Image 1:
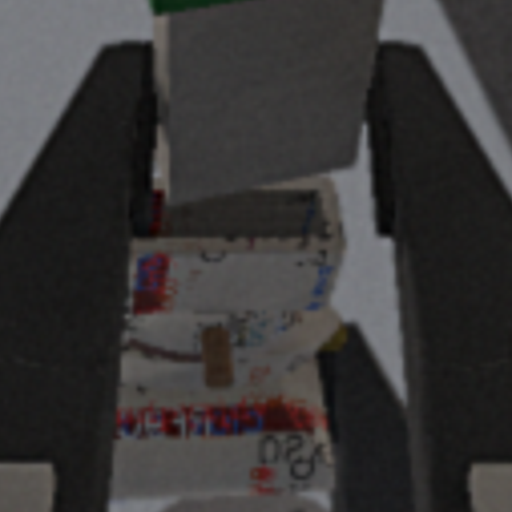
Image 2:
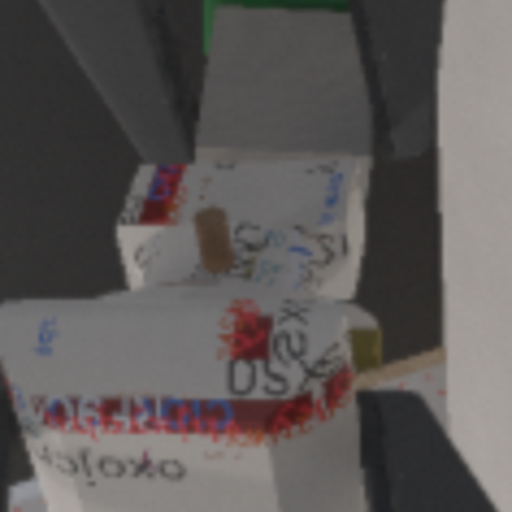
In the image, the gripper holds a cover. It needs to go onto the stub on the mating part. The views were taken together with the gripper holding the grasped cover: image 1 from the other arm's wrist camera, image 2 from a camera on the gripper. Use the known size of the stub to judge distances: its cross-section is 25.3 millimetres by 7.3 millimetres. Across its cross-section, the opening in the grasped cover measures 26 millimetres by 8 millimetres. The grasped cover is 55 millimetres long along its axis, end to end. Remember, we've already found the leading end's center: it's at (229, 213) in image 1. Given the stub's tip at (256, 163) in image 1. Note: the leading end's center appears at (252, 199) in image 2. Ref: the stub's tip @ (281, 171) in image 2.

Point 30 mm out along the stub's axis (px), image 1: (247, 282)
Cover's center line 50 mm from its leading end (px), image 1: (191, 396)
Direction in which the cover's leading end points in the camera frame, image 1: [0.14, -0.68, -0.72]
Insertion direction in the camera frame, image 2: [0.09, -0.70, 0.71]
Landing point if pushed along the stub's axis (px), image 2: (256, 163)
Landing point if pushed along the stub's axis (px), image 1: (231, 177)
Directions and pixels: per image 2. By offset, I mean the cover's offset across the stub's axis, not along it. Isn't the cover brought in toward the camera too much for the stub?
Yes
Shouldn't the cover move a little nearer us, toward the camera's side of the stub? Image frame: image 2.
No
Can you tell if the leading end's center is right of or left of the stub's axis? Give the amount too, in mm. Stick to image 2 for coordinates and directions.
Left, 3.7 mm
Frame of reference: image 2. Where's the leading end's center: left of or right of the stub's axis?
Left
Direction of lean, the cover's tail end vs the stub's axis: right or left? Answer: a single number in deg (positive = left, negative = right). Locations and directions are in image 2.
6
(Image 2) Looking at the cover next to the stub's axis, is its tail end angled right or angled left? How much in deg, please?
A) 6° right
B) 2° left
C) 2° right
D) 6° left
D
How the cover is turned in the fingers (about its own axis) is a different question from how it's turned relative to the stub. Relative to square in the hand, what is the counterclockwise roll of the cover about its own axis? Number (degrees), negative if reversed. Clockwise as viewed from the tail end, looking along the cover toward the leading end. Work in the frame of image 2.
9
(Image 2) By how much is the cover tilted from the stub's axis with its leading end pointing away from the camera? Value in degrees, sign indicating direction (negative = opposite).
1
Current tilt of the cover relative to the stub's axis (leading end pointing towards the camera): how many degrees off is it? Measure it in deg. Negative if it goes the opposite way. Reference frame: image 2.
-1
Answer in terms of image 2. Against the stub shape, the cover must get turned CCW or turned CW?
CW
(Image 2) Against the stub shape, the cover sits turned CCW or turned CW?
CCW
